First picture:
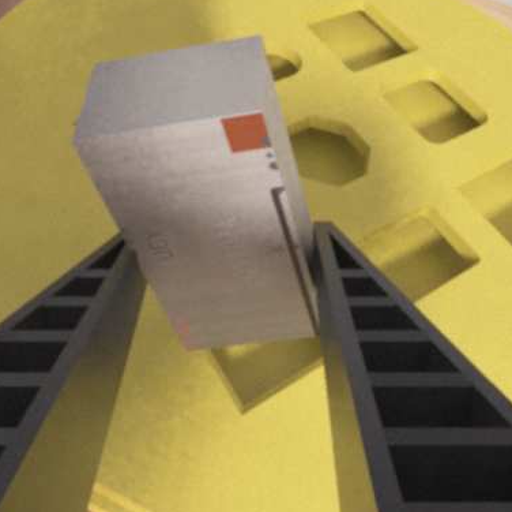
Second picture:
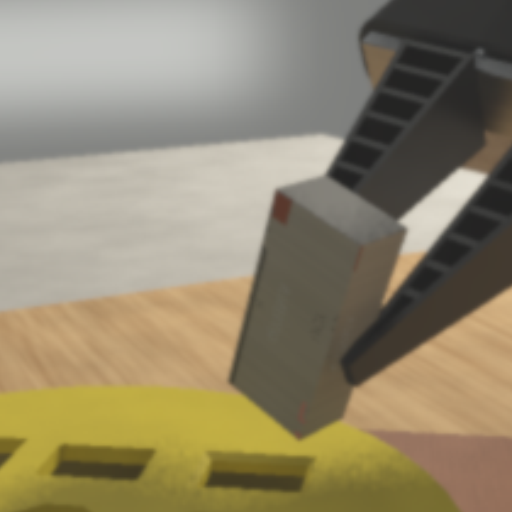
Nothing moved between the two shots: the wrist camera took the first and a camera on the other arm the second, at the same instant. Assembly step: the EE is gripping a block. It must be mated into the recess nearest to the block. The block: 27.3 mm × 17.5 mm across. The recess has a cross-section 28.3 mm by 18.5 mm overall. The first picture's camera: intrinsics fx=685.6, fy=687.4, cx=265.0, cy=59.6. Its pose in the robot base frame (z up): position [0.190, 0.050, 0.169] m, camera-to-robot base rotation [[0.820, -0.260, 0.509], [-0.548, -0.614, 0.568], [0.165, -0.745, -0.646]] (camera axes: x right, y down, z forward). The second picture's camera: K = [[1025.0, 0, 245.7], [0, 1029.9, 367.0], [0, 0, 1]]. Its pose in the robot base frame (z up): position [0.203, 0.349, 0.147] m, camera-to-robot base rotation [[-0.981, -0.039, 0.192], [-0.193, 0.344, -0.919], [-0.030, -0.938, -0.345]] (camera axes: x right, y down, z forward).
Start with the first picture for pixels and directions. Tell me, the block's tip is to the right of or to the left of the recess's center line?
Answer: Left
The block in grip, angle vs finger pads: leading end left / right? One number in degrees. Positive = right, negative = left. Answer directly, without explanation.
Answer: 12
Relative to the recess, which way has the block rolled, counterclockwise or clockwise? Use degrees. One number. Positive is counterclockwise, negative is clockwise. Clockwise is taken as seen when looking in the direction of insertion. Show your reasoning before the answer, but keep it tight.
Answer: Across its leading end, its midline runs from (190, 310) to (323, 293)
Matched to the recess, that would run from (198, 344) to (310, 262)
So it's rolled about 33° clockwise
Answer: -33
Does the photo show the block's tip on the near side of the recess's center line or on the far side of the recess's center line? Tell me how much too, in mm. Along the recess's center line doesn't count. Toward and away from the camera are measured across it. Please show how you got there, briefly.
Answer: The first picture: leading end at (256, 302), recess at (275, 333)
The second picture: leading end at (284, 400), recess at (253, 470)
Let g be the gap along the axis, d the offset away from the first picture's camera, and s the offset to the right in the first picture
s ≈ -5.8 mm
In the first picture it looks 4.0 mm out along the axis: 0.49 g + 0.87 d + 0.03 s = 4.0
In the second picture it looks 18.3 mm out along the axis: 0.9 g - 0.2 d + 0.39 s = 18.3
Solving: g = 21.3 mm, d = -7.2 mm
Answer: Near side, 7.2 mm
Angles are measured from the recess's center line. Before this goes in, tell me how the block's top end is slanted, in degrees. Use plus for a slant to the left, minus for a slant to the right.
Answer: +21°
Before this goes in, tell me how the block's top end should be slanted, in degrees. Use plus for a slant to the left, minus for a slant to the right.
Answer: -21°
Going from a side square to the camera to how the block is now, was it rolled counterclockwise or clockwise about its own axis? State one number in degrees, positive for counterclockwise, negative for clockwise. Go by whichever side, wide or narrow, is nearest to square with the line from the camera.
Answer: -19
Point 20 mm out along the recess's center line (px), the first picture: (291, 285)
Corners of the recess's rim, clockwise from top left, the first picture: (200, 327), (301, 274), (347, 338), (244, 402)
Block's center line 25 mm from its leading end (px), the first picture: (225, 225)
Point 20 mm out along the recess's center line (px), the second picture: (251, 403)
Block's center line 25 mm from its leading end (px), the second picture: (307, 324)
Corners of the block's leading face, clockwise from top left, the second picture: (226, 382), (271, 362), (343, 418), (299, 441)
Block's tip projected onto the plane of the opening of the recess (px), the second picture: (286, 472)
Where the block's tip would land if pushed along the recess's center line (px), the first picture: (240, 352)
